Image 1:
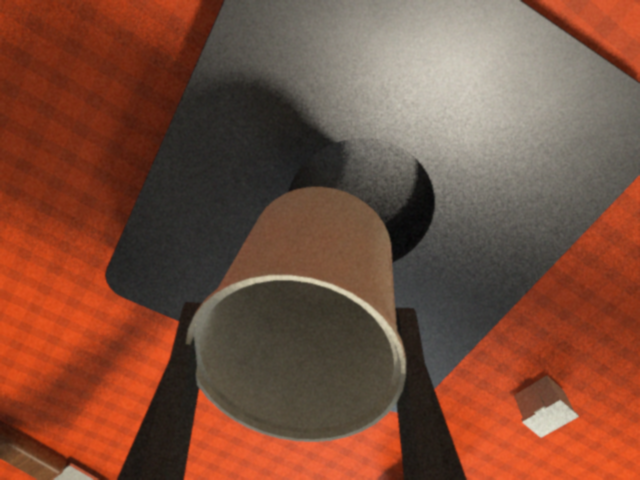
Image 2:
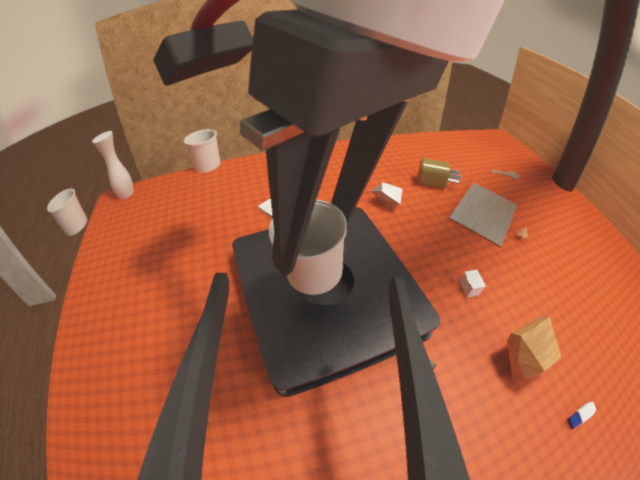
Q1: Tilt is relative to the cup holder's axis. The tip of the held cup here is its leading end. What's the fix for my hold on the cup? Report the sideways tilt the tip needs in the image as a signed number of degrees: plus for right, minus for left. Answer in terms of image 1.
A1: -6°

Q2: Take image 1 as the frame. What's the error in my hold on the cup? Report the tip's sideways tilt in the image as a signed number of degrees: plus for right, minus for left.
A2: 6°

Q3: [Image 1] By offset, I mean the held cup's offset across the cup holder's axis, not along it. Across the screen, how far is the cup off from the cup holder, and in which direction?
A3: 13.2 mm to the left

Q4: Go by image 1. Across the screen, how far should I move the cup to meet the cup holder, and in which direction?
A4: 13.2 mm to the right
